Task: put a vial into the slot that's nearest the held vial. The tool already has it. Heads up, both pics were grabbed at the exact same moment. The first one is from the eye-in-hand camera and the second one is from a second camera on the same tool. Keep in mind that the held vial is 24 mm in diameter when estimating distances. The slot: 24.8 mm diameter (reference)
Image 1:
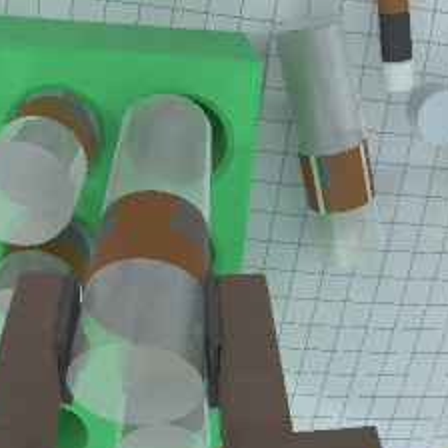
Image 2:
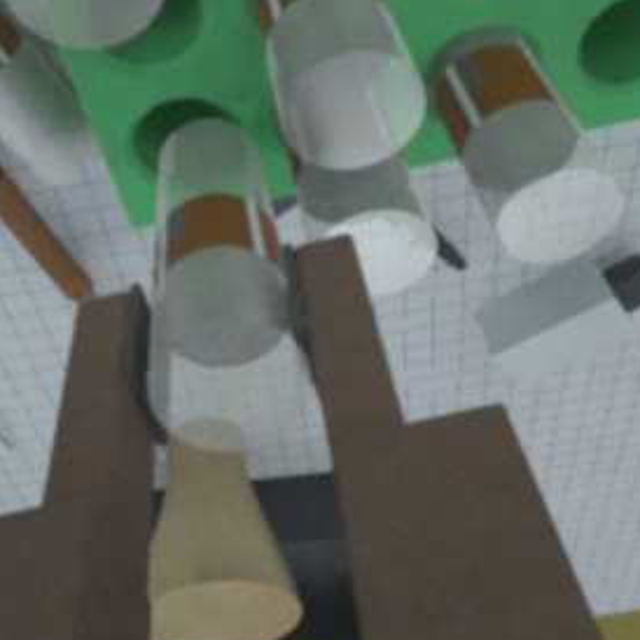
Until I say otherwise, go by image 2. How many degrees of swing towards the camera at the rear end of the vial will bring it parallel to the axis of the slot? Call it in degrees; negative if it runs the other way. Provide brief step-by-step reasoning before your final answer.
If it were straight, the vial would be seen about 40° from end-on
It's seen about 23° from end-on
Its rear end leans 40 - 23 = 17° towards the camera, so its tip points away from the camera
Final answer: -17
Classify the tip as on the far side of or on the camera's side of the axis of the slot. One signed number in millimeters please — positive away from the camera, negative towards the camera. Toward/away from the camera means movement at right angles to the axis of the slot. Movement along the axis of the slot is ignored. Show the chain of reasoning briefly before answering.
Image 2: tip at (209, 164), slot at (185, 146)
Image 1: tip at (166, 130), slot at (182, 144)
Let g be the gap along the axis, d the offset away from image 2's camera, and s the offset to the right in image 2
s ≈ 5.2 mm
In image 2 it looks 4.9 mm out along the axis: 0.62 g + 0.79 d - 0.02 s = 4.9
In image 1 it looks -3.9 mm out along the axis: 0.29 g - 0.92 d - 0.25 s = -3.9
Solving: g = 3.2 mm, d = 3.8 mm
Final answer: 3.8
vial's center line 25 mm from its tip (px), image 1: (159, 186)
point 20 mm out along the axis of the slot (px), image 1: (182, 168)
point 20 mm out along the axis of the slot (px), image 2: (189, 202)
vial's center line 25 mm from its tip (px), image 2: (213, 210)
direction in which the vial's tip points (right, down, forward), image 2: [-0.03, -0.40, 0.92]
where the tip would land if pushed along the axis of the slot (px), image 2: (208, 156)
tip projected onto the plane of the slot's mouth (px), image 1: (166, 127)
